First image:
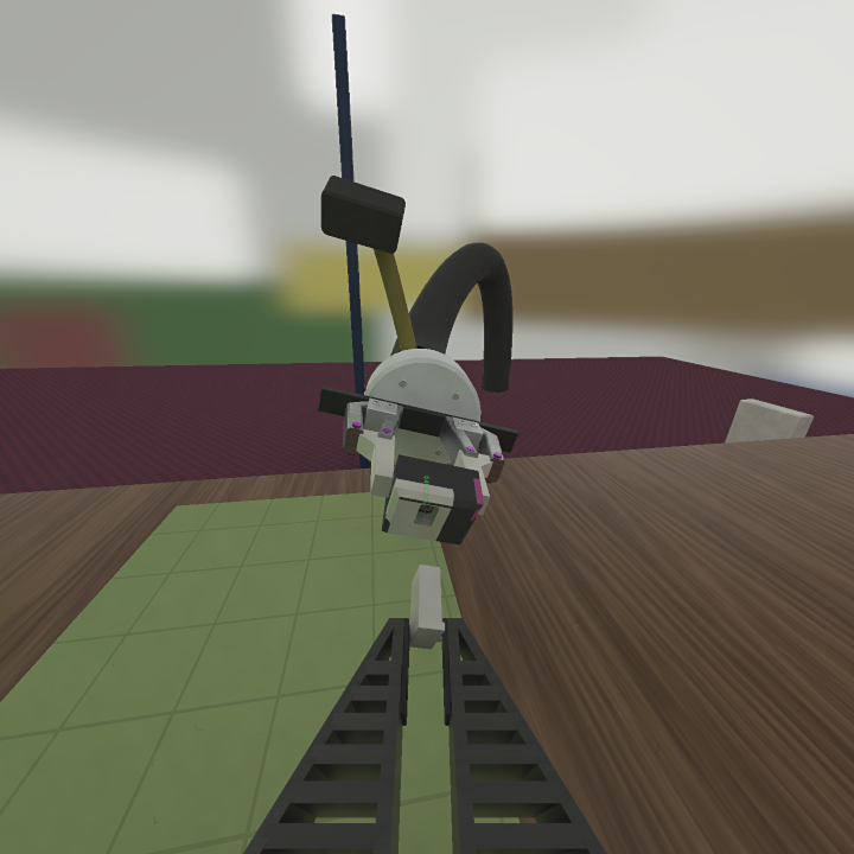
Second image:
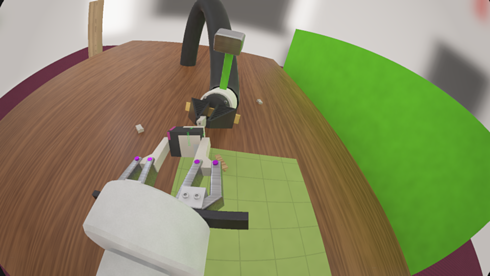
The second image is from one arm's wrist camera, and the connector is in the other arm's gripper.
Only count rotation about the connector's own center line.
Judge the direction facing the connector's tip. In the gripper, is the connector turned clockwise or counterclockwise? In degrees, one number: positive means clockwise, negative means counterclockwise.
-15

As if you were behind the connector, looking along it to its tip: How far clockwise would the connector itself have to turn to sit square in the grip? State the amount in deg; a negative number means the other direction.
-15
